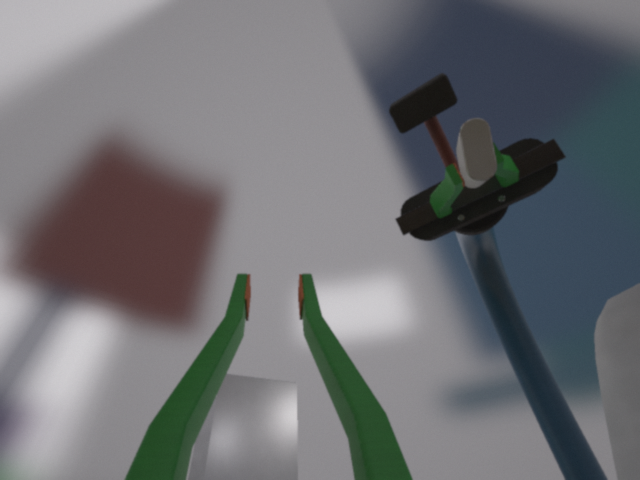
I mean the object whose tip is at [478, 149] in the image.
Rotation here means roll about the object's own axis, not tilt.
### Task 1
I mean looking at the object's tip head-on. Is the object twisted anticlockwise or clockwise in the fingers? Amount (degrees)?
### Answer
clockwise, 16°
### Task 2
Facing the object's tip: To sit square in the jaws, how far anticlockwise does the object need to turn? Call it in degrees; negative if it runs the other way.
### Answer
16
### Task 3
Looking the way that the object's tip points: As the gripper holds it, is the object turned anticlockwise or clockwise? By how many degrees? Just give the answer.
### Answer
anticlockwise, 16°
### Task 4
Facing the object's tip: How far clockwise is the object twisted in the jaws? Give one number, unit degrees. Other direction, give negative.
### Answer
16
